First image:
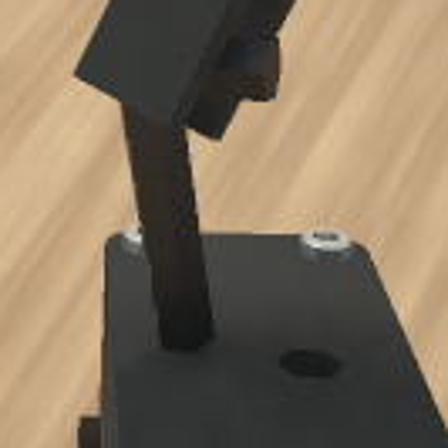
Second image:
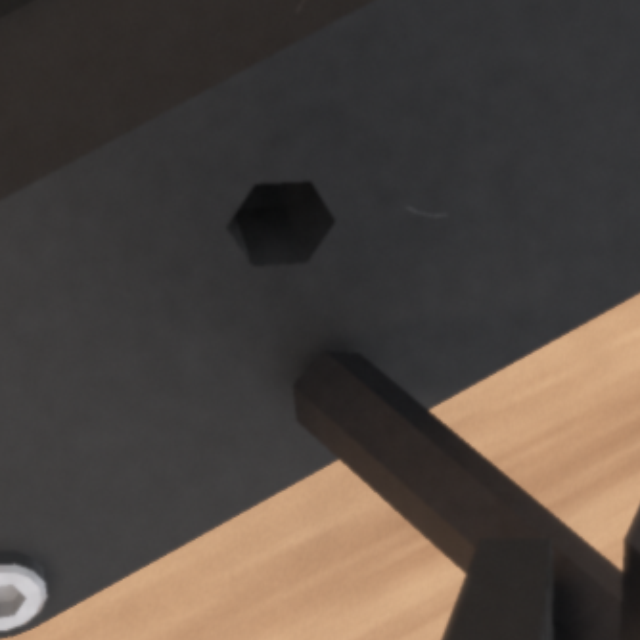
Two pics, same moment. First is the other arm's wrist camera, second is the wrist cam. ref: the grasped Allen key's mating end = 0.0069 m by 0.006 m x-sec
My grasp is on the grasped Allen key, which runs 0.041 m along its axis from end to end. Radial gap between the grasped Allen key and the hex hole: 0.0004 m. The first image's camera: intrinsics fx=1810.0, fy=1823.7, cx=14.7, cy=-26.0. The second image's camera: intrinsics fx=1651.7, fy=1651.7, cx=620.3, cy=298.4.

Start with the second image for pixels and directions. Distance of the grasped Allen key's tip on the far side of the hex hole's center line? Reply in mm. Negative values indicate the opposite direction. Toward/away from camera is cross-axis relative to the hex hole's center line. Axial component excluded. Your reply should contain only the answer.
13.9

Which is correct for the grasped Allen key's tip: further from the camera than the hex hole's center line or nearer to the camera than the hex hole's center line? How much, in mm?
further, 13.9 mm

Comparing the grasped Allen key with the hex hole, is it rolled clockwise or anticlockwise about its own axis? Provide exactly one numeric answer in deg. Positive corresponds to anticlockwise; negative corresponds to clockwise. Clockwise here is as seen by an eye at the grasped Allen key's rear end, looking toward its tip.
-22

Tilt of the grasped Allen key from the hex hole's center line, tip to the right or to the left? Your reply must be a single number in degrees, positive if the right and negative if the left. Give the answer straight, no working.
-21

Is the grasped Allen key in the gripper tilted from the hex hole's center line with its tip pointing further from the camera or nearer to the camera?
nearer

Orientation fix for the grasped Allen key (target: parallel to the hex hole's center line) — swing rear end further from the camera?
no
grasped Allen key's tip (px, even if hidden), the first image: (186, 335)
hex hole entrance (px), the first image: (311, 363)
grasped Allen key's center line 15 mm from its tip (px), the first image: (170, 232)
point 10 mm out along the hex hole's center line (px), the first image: (316, 277)
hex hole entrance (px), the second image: (281, 224)
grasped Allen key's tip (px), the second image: (325, 383)
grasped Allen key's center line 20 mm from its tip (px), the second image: (490, 527)
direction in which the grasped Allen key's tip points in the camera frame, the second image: [-0.67, -0.46, 0.58]
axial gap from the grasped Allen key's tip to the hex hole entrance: 1.2 mm
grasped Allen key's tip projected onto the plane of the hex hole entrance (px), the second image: (321, 375)
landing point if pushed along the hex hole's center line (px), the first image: (185, 345)

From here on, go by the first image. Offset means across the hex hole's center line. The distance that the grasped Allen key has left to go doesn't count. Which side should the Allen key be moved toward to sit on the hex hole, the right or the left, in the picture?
right
